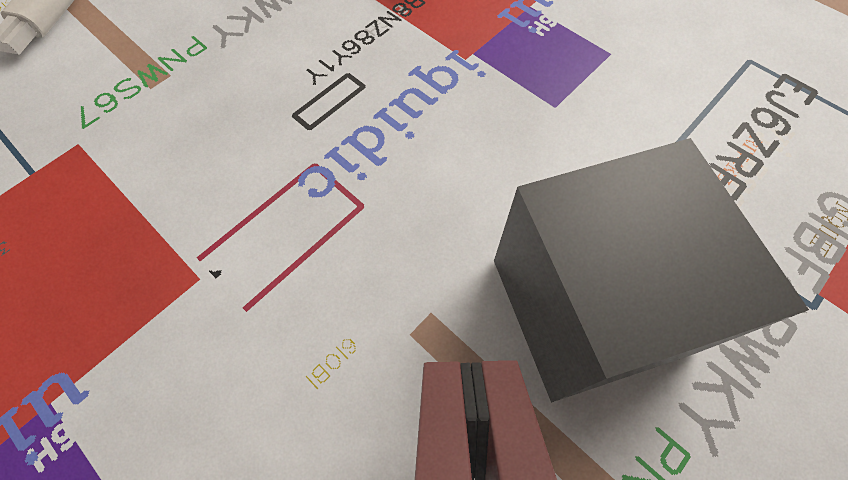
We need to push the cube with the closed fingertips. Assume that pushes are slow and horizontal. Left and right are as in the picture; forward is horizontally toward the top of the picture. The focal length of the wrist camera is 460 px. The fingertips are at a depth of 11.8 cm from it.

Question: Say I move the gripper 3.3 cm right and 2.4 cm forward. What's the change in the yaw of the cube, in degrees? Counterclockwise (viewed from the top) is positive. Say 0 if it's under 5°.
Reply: 0

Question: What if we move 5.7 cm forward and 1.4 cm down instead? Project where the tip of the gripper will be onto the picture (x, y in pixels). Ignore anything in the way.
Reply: [459, 222]
